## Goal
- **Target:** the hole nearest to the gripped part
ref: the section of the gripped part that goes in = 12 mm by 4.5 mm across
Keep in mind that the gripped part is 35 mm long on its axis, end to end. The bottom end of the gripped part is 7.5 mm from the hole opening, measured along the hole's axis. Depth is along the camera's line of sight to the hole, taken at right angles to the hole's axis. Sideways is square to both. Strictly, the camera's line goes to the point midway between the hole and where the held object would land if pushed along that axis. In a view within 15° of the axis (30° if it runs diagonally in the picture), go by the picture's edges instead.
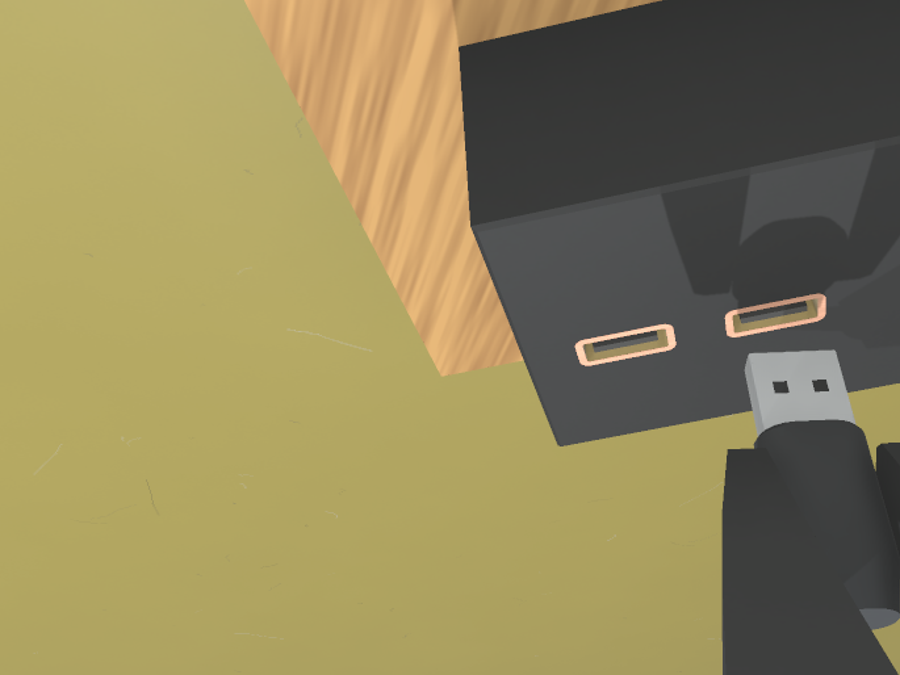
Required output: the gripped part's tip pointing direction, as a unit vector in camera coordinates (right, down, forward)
[-0.03, -0.74, 0.67]

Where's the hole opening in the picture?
(775, 315)

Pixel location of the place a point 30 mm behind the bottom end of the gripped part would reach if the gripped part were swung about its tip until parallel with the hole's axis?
(857, 572)

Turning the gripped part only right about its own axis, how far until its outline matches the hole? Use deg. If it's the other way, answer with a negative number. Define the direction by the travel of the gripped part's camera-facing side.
-10

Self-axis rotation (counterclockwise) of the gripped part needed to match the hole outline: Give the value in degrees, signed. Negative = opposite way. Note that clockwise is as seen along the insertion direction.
10

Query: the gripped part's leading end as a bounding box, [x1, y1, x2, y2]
[743, 348, 835, 369]

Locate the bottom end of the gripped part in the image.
(789, 359)

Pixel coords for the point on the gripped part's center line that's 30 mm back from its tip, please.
(840, 574)

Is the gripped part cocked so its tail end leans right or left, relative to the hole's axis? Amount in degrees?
left, 4 deg

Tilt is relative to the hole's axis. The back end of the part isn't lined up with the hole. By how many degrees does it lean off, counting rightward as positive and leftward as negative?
-4°

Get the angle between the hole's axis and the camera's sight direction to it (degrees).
57 deg
